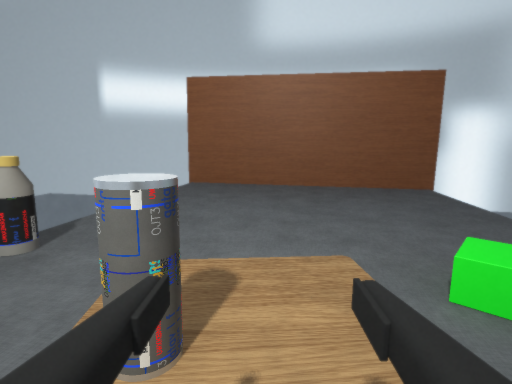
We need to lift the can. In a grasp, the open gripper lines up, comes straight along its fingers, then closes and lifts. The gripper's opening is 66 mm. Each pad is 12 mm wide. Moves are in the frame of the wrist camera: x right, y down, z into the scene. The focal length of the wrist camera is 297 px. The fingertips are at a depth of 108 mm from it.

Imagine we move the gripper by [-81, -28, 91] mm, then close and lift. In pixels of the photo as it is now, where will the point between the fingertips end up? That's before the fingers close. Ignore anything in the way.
[138, 203]

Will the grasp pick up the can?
Yes.
